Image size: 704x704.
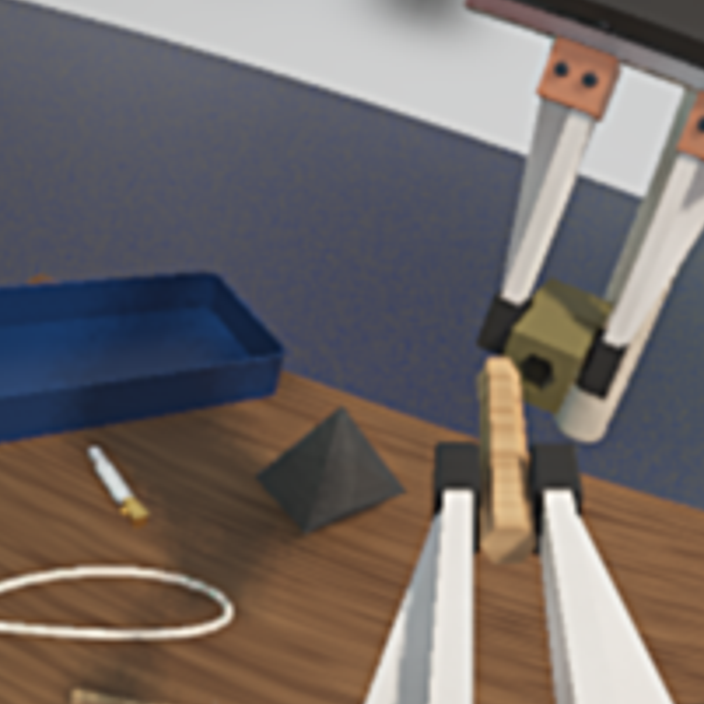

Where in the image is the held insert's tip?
(498,374)
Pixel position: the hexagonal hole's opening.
(535,373)
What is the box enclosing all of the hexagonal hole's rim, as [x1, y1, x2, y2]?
[516, 353, 554, 392]
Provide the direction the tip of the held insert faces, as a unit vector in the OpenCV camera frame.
[-0.05, -0.36, 0.93]
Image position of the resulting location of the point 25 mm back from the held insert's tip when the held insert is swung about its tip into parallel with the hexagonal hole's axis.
(467,414)
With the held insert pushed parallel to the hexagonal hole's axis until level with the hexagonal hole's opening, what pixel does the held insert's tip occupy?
(509,360)
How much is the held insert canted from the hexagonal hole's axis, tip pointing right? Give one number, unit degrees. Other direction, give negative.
-17
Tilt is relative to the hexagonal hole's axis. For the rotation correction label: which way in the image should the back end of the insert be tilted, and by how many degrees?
Left, 17°
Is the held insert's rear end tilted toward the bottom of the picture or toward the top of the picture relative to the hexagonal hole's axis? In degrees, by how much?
6° down
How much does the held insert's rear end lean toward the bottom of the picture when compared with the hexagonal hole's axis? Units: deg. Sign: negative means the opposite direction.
6
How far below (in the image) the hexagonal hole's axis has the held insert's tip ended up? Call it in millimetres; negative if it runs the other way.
-2.8
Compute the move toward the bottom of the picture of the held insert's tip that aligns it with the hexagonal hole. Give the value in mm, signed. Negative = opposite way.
2.8
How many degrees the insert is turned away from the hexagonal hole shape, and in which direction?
17° counterclockwise
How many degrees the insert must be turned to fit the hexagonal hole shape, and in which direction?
17° clockwise
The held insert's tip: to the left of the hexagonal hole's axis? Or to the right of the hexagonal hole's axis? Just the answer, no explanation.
left
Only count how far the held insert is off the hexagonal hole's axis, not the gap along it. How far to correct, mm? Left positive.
-6.9 mm
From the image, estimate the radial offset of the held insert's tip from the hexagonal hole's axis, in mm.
7.4
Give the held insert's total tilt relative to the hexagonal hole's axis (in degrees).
18
